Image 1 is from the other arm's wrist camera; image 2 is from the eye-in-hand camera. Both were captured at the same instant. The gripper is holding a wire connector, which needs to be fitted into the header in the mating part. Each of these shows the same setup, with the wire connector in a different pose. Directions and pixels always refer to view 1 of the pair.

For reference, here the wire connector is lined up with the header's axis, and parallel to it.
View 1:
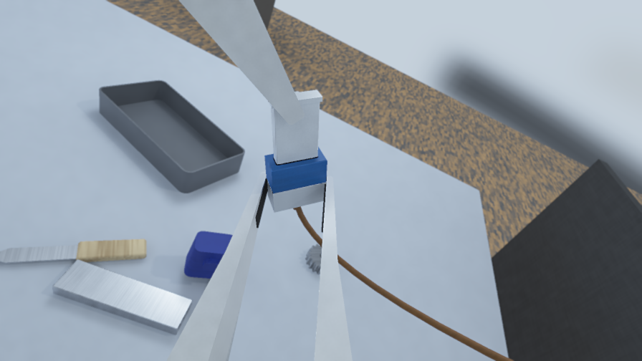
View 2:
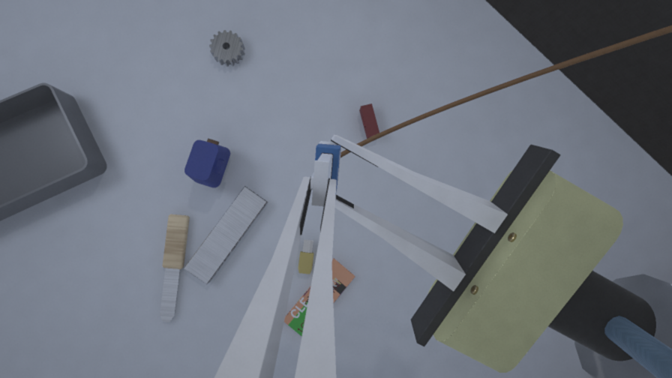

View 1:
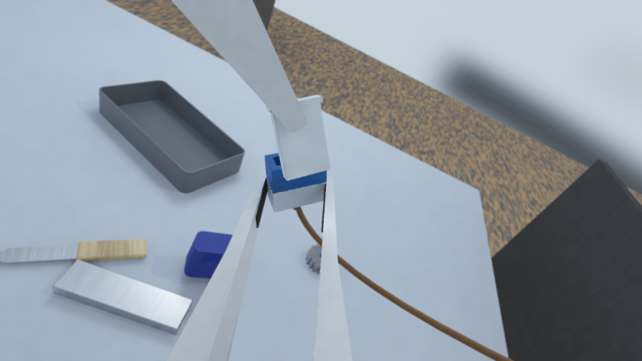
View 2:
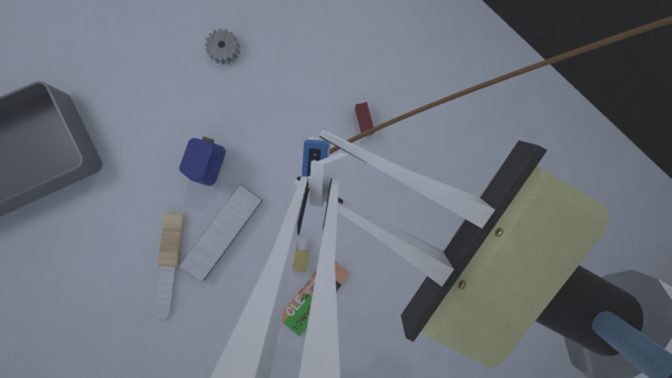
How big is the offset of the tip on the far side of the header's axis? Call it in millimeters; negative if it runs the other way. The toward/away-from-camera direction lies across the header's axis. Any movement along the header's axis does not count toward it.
-14.3

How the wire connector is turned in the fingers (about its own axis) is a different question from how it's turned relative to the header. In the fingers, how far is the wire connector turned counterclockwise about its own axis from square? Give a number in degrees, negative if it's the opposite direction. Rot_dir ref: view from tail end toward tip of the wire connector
1
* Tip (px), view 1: (307, 173)
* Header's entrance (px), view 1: (295, 157)
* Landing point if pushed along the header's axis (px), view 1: (307, 179)
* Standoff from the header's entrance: 3.1 mm

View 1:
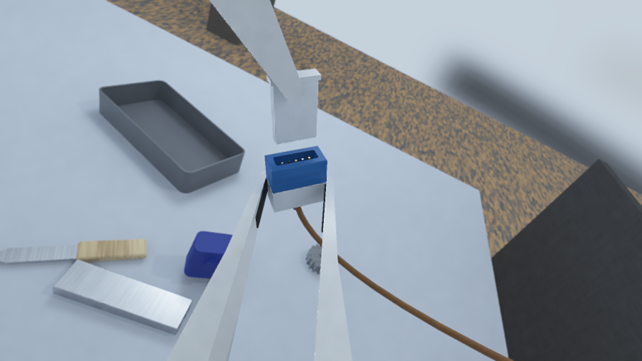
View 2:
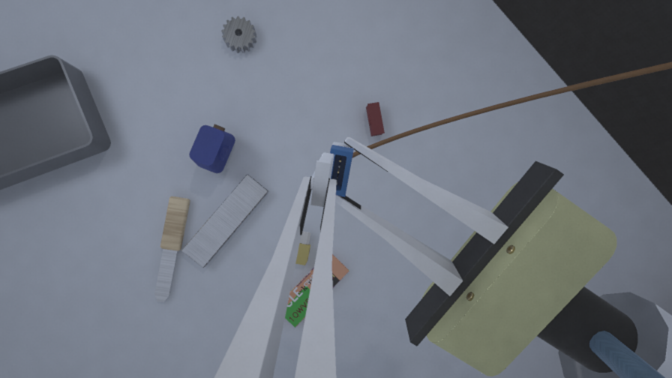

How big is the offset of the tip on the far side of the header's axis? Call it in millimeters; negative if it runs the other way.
6.1

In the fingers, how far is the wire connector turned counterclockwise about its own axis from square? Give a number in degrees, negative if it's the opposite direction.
-4
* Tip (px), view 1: (294, 137)
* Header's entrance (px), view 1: (295, 157)
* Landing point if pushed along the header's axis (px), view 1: (295, 149)
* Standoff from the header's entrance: 6.0 mm

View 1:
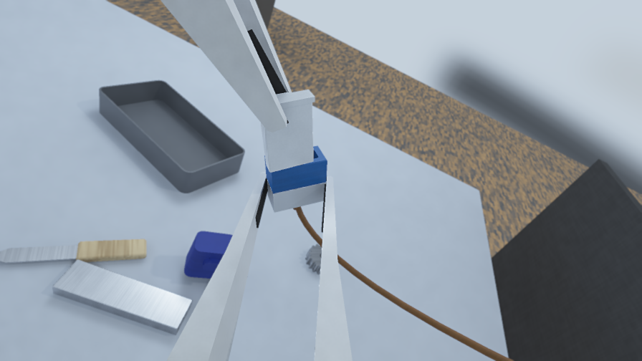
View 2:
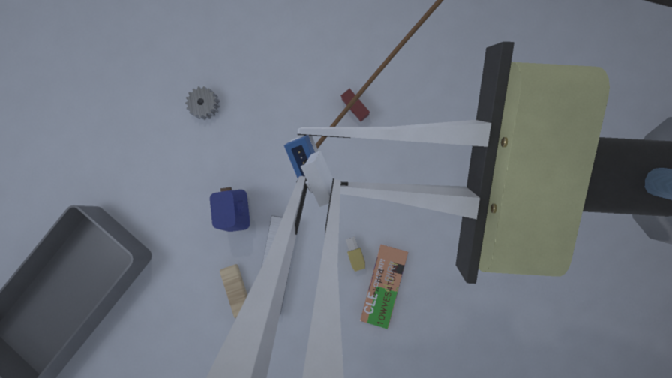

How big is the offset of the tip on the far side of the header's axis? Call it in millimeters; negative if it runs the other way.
-10.4

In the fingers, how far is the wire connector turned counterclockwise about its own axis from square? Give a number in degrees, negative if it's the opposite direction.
28
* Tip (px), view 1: (290, 163)
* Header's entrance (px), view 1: (295, 157)
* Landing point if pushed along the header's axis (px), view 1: (290, 173)
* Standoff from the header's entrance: 4.9 mm
